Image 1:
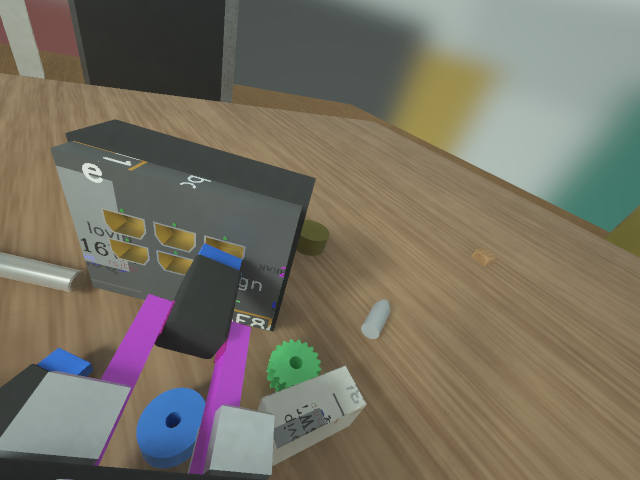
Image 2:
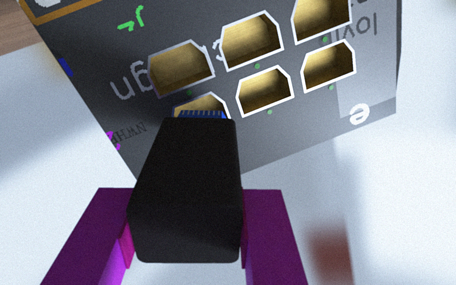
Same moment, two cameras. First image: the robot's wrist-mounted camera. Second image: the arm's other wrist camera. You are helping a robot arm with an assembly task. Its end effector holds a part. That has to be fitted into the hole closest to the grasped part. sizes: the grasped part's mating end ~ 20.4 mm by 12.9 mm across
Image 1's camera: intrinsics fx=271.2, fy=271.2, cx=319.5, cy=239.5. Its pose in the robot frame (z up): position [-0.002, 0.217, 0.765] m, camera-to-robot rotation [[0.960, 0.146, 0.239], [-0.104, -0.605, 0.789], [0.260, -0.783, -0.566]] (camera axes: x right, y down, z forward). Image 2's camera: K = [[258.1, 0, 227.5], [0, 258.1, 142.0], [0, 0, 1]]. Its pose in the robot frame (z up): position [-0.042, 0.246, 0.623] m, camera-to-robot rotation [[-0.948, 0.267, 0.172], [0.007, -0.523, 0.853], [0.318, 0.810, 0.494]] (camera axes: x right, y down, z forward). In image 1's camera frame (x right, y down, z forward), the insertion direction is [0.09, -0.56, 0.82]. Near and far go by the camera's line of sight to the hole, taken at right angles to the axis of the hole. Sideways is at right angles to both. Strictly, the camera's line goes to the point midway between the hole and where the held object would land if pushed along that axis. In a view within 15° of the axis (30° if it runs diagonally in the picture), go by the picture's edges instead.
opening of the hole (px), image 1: (224, 251)
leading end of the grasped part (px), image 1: (218, 259)
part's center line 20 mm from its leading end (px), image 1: (209, 286)
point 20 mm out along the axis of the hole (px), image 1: (208, 275)
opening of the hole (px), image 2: (199, 116)
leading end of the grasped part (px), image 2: (202, 126)
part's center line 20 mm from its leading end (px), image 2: (197, 157)
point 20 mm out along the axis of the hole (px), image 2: (204, 138)
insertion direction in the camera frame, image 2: [-0.19, -0.46, 0.87]
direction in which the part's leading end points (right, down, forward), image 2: [-0.02, -0.52, 0.85]
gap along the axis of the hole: 7.9 mm
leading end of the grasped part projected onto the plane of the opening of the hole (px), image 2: (200, 118)
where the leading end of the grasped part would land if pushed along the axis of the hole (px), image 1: (224, 250)

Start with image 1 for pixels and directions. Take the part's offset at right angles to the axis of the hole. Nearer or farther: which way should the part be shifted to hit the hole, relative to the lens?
Farther

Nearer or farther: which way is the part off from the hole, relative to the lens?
Nearer

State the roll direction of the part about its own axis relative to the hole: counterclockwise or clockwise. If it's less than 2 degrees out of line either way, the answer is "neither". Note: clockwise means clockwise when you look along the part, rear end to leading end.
clockwise

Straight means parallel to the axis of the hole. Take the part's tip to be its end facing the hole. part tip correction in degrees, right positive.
9.4

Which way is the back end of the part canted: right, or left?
It's canted right.

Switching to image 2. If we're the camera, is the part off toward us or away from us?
away from us

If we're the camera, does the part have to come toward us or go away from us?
toward us

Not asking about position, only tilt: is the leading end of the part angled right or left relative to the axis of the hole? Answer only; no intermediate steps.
right

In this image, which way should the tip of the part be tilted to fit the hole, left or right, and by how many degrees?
Left, 9.9 degrees
